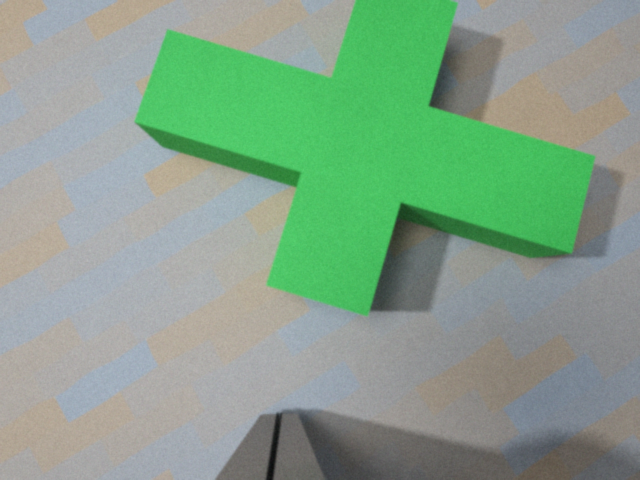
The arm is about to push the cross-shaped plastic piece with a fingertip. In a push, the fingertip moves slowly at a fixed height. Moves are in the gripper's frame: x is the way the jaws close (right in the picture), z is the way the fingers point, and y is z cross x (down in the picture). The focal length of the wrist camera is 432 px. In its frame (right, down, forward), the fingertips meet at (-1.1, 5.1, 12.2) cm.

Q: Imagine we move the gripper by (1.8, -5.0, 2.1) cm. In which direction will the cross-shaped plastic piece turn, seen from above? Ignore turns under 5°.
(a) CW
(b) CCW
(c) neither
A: c
